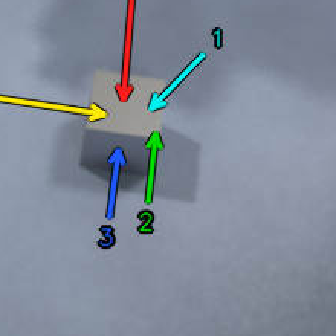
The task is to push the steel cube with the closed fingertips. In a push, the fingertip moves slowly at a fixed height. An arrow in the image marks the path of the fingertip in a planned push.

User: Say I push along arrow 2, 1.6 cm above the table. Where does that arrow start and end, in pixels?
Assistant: From (148, 201) to (155, 134)

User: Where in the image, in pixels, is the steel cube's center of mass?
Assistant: (121, 124)

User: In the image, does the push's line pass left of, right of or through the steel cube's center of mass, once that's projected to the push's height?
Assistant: Right of it

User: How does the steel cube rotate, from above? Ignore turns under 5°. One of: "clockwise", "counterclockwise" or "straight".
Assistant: counterclockwise
